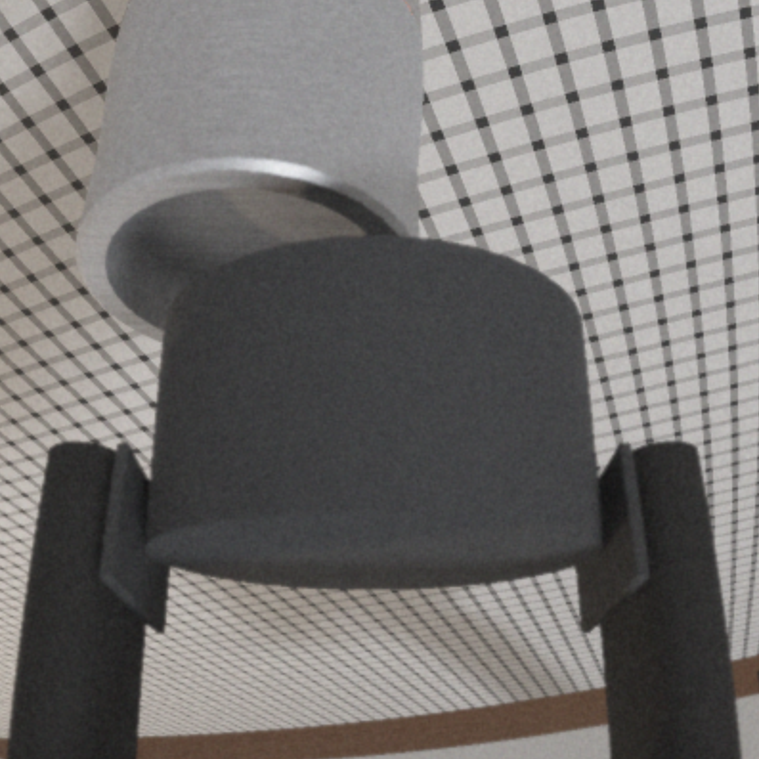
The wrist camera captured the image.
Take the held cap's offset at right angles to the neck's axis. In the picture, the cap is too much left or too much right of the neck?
Too much right
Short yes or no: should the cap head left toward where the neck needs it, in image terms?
Yes
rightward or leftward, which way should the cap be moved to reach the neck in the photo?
leftward
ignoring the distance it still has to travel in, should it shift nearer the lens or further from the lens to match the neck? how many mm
further from the lens, 5.6 mm
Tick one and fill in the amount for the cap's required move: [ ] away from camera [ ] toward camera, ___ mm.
Away from camera, 5.6 mm
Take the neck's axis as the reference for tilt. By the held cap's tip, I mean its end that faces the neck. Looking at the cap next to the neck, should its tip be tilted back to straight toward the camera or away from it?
Its tip should be tilted back away from the camera.
